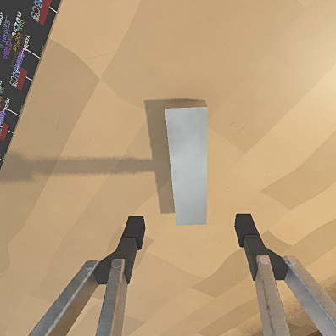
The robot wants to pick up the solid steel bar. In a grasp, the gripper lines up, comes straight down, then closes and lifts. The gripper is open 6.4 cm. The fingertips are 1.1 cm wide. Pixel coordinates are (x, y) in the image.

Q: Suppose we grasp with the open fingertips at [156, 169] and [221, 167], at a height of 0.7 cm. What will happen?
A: It's held firmly, and lifts cleanly.
